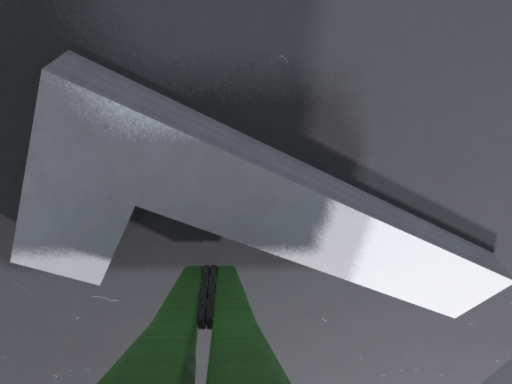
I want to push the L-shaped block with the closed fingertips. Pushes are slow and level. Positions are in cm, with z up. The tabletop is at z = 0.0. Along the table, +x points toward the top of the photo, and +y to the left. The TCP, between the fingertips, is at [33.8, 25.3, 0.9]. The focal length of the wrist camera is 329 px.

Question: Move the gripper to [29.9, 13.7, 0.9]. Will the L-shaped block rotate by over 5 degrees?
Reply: No.

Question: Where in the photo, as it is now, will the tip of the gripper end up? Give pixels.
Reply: [489, 318]
